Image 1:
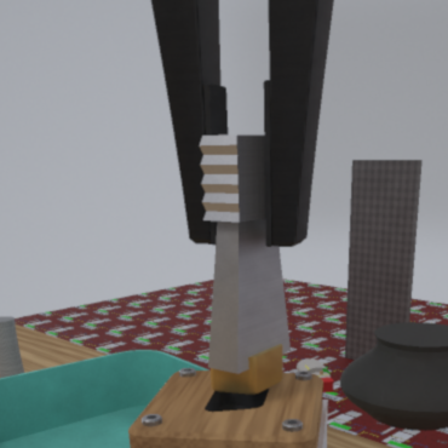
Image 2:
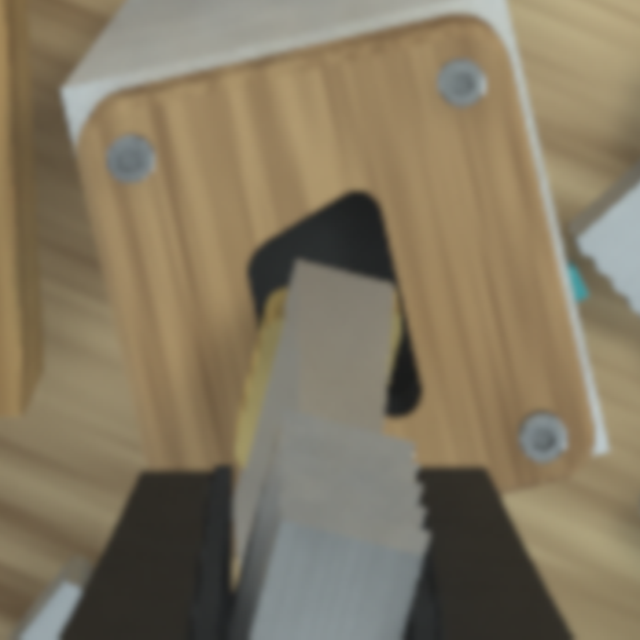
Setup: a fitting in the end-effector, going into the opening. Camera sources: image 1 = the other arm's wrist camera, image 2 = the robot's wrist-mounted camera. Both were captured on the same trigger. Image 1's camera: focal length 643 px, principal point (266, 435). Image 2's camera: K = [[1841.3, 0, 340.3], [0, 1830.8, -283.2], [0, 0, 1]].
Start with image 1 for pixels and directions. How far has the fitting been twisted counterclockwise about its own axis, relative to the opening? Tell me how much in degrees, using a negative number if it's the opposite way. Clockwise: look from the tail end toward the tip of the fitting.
-28
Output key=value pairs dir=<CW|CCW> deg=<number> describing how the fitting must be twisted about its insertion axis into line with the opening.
dir=CCW deg=28
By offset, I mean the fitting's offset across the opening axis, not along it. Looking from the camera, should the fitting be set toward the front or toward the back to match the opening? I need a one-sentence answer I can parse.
It should be set toward the front.
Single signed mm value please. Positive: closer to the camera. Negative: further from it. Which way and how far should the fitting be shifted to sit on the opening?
3.7
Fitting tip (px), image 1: (251, 383)
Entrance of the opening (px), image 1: (239, 396)
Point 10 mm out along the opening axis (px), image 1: (237, 359)
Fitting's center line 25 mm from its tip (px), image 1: (249, 289)
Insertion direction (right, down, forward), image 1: [0.01, 0.91, 0.41]
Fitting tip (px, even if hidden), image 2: (313, 369)
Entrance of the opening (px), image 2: (330, 314)
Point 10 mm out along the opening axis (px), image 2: (332, 347)
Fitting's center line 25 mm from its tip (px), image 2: (314, 469)
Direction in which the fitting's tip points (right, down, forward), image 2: [-0.02, 0.02, 1.00]
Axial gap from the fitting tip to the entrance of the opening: 2.2 mm
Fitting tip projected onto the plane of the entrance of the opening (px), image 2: (313, 361)
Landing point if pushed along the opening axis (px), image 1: (251, 391)
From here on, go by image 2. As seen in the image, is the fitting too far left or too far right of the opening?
Too far left
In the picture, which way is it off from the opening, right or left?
left
